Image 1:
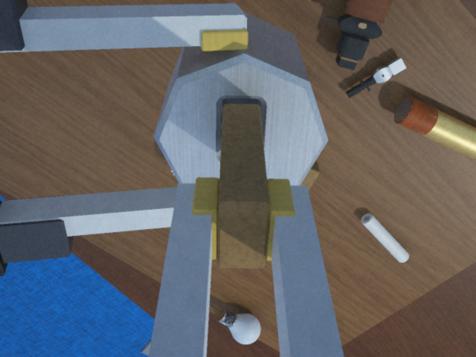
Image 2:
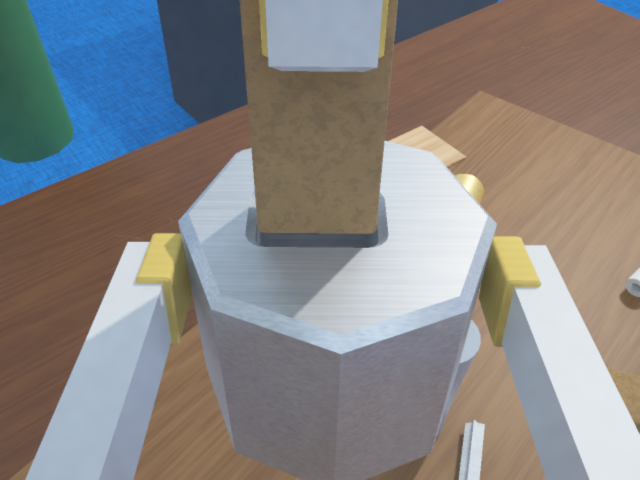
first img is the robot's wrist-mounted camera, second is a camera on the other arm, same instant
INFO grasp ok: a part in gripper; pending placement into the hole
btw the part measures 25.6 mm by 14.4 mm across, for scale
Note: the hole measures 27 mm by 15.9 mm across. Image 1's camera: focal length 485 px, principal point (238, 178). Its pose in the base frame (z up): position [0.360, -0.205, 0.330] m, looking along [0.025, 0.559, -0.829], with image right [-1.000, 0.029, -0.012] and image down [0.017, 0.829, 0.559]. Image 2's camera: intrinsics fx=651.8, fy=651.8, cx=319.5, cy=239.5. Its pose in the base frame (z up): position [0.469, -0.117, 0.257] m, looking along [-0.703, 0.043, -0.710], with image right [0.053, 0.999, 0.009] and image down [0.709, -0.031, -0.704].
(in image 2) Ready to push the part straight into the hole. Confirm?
Yes. It's lined up and straight, so guide it straight in.
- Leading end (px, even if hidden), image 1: (240, 132)
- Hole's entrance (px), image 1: (240, 131)
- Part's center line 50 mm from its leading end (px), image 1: (242, 208)
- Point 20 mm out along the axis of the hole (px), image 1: (241, 157)
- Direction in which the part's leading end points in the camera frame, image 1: [-0.01, -0.56, 0.83]
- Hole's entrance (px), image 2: (317, 215)
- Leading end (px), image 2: (317, 212)
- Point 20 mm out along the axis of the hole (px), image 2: (317, 142)
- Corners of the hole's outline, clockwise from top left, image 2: (259, 192), (375, 193), (379, 241), (253, 240)
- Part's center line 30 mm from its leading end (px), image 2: (318, 94)
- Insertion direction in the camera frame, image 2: [-0.01, 0.72, 0.70]
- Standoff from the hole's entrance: 1 mm
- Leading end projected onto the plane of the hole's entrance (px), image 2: (317, 215)
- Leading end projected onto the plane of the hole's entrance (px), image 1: (240, 131)
